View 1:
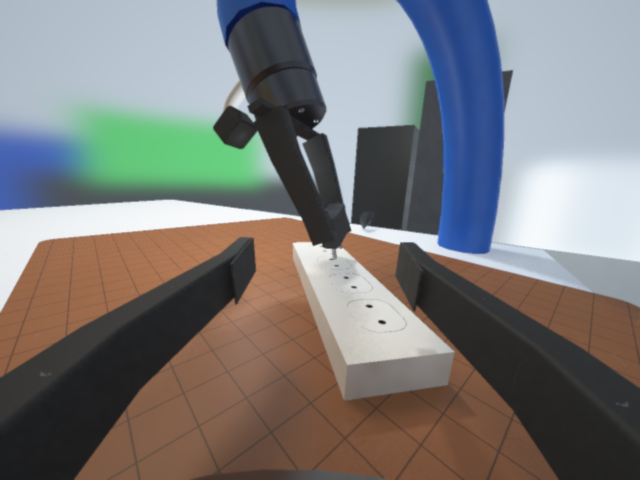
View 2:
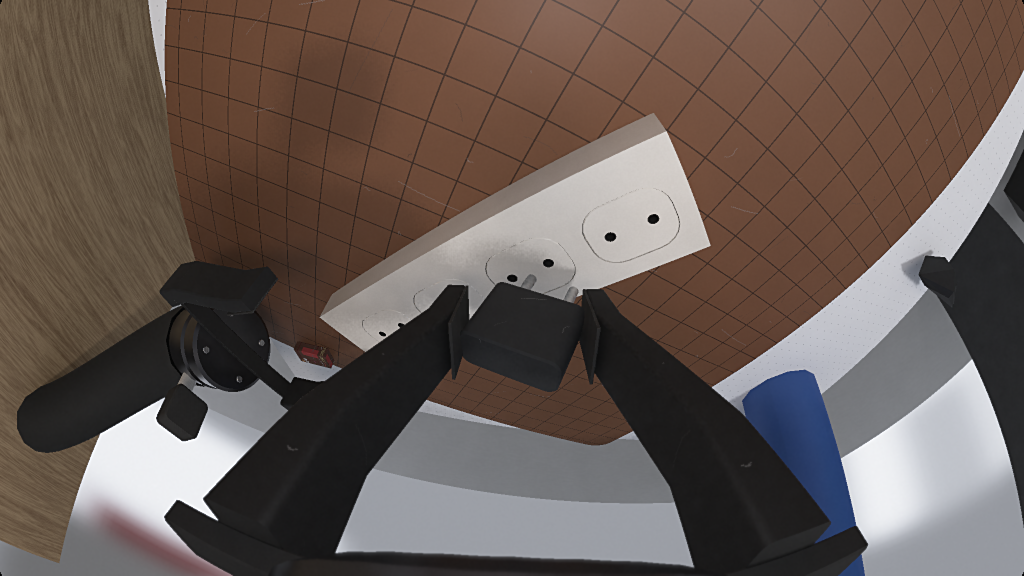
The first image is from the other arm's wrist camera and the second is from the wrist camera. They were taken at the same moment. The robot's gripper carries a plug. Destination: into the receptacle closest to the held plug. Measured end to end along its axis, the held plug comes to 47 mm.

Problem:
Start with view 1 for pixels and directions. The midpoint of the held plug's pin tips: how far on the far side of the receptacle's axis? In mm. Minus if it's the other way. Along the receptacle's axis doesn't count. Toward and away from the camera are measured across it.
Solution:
10
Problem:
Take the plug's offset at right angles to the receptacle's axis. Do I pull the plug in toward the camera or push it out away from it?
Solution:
Pull it in toward the camera, 10 mm.
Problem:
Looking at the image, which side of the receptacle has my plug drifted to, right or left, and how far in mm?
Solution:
Right, 3 mm
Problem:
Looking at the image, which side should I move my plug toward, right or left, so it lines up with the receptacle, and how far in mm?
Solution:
Left, 3 mm
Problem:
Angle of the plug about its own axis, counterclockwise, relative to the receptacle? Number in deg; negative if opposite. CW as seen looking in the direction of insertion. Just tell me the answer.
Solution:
-34
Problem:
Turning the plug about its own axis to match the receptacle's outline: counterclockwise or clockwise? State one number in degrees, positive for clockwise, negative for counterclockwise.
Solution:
-34
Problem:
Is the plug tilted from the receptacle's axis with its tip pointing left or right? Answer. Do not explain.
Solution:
right
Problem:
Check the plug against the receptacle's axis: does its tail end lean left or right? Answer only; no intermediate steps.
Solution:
left
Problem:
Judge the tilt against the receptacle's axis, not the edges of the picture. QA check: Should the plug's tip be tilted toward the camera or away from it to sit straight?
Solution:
The tip should be tilted 16° toward the camera.
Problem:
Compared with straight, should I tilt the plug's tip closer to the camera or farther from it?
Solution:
Closer to the camera.
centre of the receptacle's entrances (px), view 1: (333, 262)
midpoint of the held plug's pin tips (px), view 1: (337, 253)
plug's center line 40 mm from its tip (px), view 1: (332, 217)
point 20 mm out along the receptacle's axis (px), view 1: (335, 242)
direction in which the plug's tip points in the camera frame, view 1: [0.17, 0.86, 0.48]
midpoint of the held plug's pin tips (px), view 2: (553, 283)
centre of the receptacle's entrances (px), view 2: (529, 270)
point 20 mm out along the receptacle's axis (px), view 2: (526, 304)
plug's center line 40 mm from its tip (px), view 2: (515, 349)
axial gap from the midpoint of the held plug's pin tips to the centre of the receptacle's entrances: 7 mm
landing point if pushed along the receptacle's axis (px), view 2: (553, 273)
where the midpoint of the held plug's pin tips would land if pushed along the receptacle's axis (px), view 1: (337, 259)
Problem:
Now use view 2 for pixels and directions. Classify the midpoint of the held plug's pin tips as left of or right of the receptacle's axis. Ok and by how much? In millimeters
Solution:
right, 10 mm
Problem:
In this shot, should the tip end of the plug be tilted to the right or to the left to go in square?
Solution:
It should be tilted to the left.
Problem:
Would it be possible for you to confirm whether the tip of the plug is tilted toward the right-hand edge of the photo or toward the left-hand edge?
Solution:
It is tilted toward the right-hand edge.
